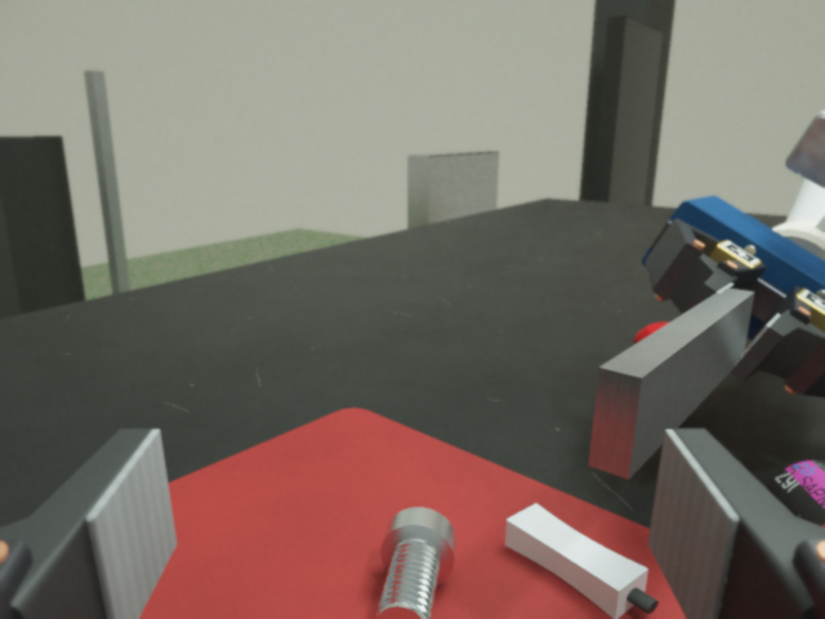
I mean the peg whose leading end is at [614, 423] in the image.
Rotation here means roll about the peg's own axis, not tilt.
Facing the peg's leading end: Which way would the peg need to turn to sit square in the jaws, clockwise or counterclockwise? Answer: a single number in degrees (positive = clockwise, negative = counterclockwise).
27
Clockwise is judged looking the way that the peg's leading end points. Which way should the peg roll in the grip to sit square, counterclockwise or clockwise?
counterclockwise
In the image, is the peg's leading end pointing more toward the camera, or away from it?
toward
